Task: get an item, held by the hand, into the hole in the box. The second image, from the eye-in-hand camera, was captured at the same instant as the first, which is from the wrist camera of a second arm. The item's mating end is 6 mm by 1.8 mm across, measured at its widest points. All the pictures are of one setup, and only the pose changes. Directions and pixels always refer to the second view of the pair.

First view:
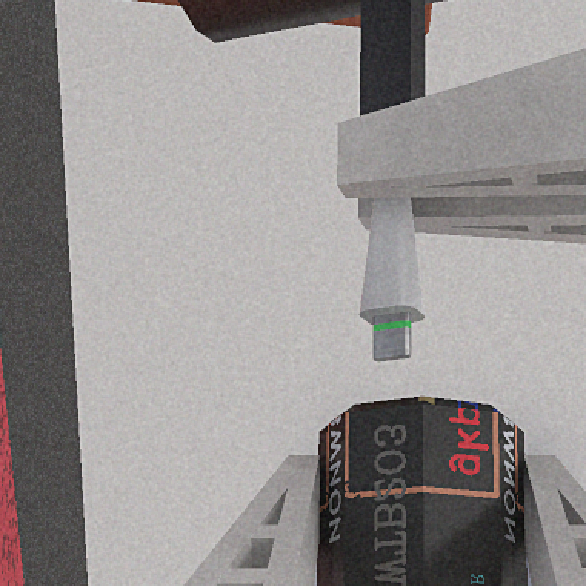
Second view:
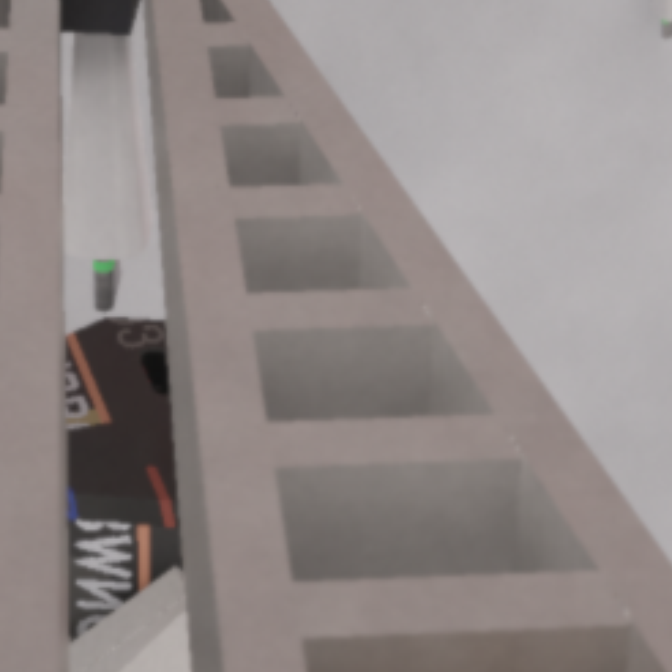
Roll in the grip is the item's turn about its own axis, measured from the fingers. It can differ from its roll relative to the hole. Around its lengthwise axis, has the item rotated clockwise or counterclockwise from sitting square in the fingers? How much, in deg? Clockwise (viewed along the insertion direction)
9.2 deg clockwise
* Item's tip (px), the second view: x=107, y=292
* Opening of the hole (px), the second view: x=160, y=370
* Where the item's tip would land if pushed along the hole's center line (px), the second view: x=109, y=377
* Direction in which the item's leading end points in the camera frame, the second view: [0.00, 0.88, 0.48]

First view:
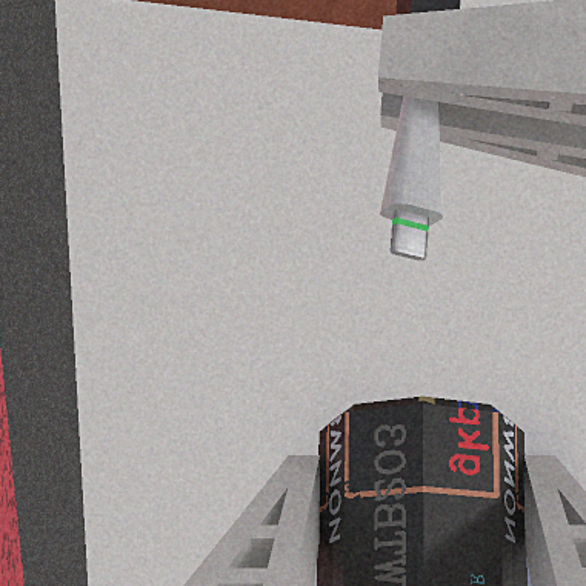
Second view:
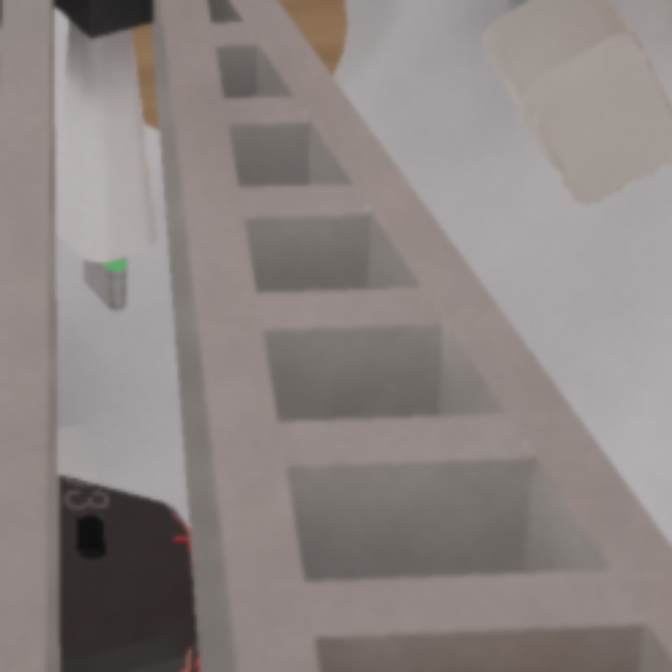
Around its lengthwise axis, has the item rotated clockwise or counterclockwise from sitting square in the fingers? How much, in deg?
26.6 deg counterclockwise
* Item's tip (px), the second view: x=105, y=293
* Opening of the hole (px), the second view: x=91, y=535
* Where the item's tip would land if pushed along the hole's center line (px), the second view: x=90, y=549
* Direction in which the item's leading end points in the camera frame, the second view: [0.00, 0.88, 0.48]

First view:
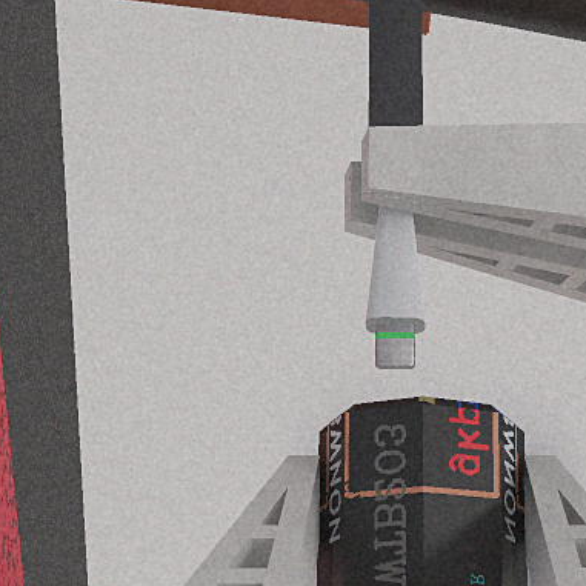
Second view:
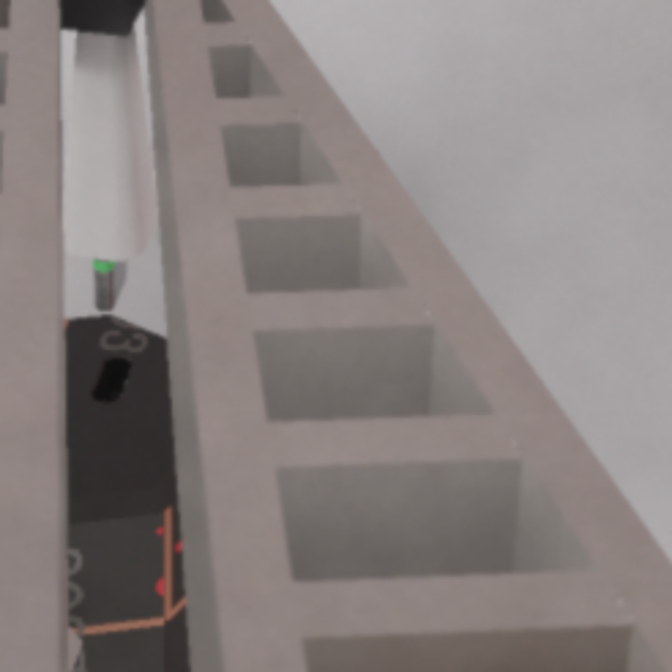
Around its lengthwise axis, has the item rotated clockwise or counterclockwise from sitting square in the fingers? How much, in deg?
15.9 deg clockwise
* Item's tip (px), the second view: x=111, y=292
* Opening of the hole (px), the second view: x=112, y=378
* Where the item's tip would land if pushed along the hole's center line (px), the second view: x=112, y=379
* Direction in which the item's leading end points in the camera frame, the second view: [0.00, 0.88, 0.48]

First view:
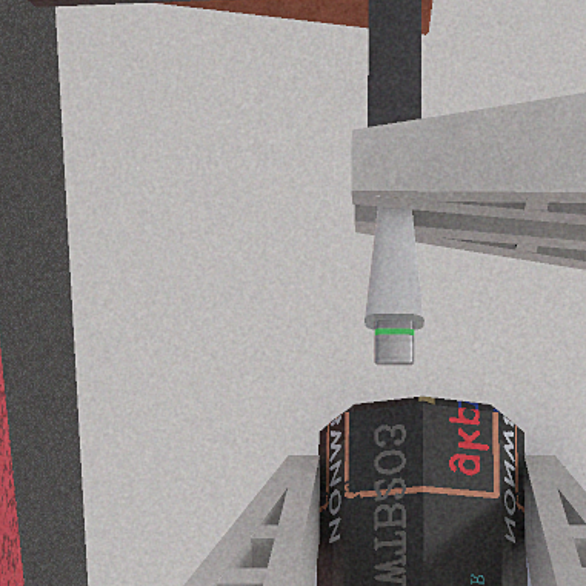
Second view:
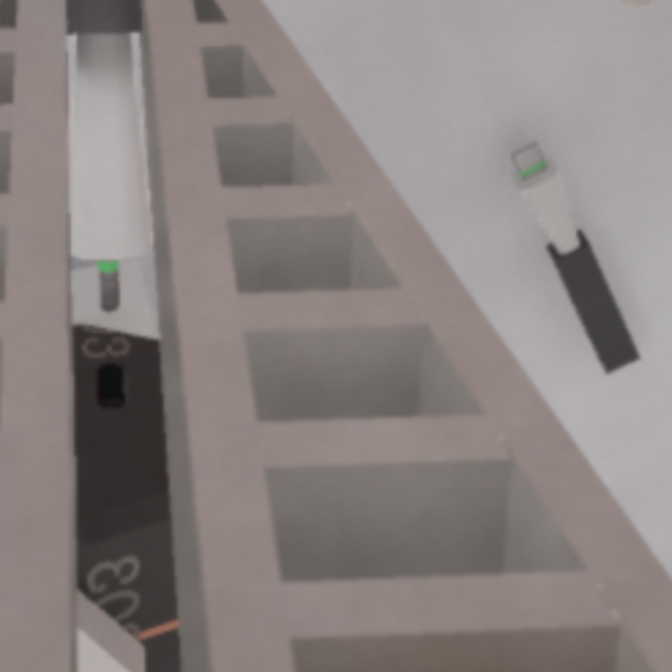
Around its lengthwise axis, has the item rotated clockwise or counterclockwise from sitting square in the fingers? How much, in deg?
0.0 deg
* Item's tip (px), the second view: x=109, y=292
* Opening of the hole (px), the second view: x=110, y=384
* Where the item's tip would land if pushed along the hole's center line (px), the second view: x=110, y=384
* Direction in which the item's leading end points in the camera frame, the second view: [0.00, 0.88, 0.48]

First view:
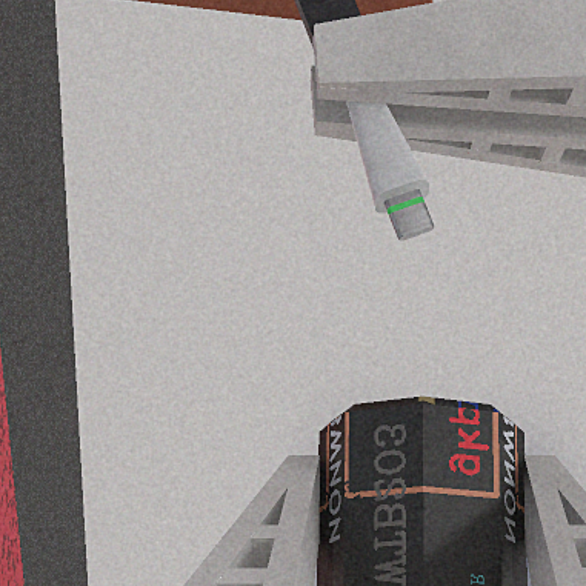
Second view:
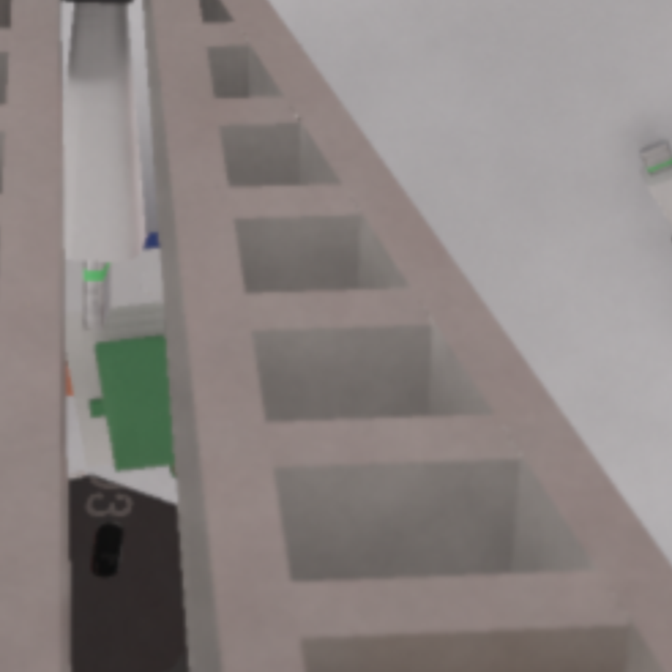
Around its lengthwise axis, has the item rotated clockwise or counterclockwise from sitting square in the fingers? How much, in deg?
7.9 deg clockwise
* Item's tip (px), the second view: x=96, y=318
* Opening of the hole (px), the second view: x=107, y=548
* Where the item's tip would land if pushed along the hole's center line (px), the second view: x=106, y=576
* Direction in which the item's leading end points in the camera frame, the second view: [-0.02, 0.97, 0.24]

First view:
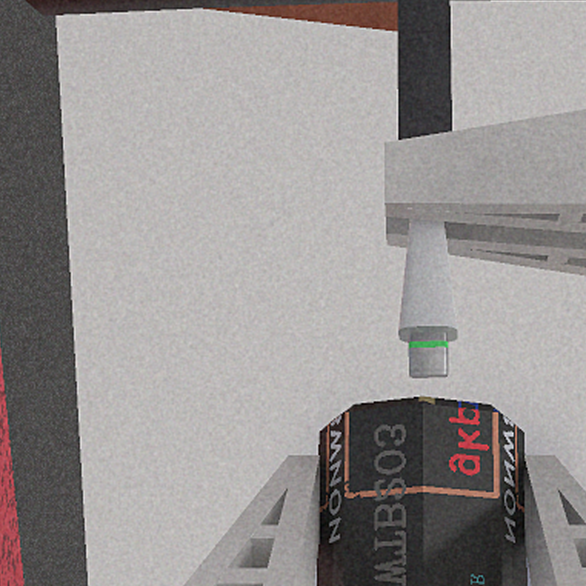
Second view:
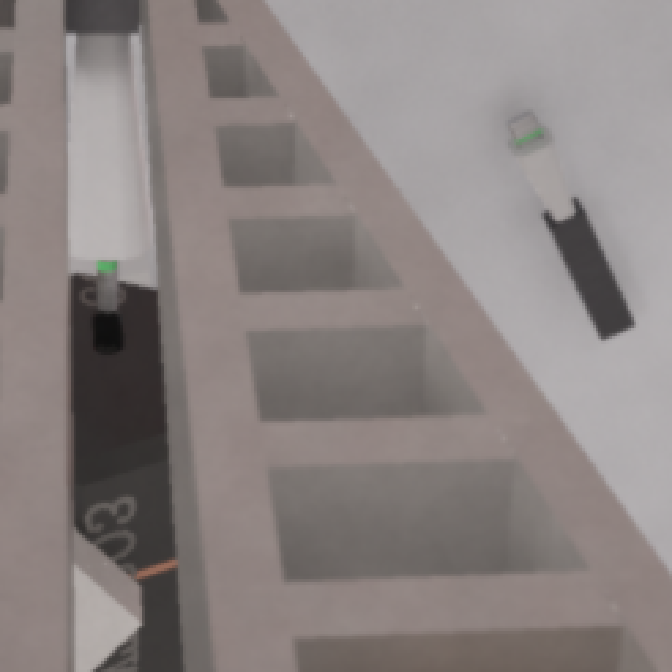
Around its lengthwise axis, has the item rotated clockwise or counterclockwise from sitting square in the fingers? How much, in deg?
2.6 deg clockwise
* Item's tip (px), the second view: x=108, y=292
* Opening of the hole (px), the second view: x=107, y=331
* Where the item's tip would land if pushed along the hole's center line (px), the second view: x=110, y=366
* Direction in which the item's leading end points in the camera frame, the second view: [0.00, 0.88, 0.48]
